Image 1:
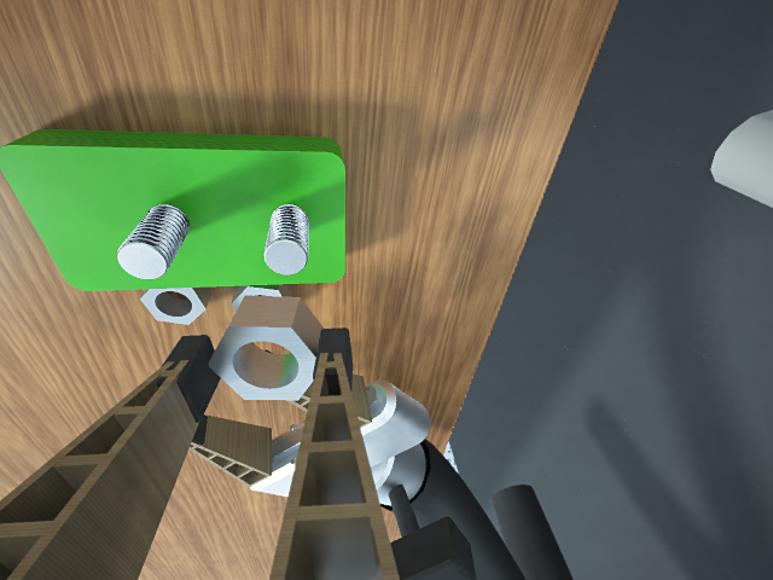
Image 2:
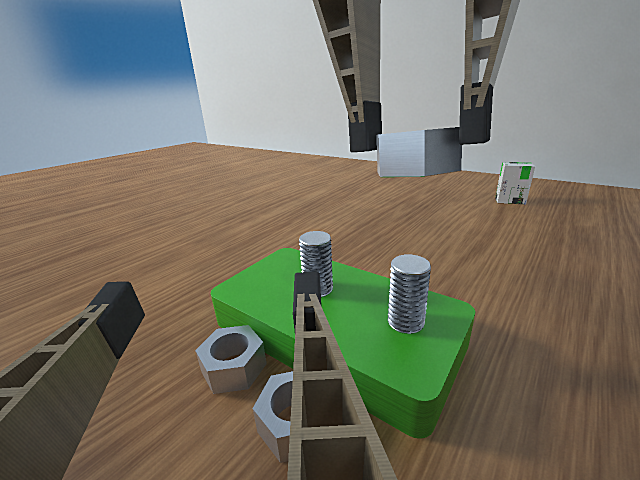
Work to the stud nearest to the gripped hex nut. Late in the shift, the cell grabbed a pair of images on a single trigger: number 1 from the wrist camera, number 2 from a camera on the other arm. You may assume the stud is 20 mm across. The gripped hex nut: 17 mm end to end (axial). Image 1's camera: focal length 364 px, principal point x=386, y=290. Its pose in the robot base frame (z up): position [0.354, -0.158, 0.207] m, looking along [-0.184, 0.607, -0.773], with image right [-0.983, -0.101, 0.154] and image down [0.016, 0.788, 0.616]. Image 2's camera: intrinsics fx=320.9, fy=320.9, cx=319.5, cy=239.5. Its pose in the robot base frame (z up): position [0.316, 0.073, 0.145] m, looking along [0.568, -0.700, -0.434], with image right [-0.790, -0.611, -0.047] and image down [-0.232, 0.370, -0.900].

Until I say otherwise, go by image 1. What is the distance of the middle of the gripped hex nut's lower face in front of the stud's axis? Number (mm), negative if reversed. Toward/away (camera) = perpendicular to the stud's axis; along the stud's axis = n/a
-1.8

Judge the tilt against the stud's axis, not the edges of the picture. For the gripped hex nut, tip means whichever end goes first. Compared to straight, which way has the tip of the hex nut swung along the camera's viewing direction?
Away from the camera

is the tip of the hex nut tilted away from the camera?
yes

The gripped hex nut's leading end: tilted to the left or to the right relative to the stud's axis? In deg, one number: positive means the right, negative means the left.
8
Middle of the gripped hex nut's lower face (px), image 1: x=277, y=332
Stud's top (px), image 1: x=286, y=258
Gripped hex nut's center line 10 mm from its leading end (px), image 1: x=271, y=351
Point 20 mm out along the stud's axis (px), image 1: x=283, y=285
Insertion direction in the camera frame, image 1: [-0.15, -0.62, 0.77]
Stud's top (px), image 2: x=410, y=263
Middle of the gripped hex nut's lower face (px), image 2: x=416, y=172
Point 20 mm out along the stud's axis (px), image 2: x=414, y=226
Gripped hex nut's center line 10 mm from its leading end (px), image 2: x=416, y=148
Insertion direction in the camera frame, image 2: [0.05, 0.90, 0.43]
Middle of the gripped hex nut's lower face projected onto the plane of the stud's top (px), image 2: x=408, y=264
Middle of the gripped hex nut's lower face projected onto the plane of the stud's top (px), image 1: x=285, y=261
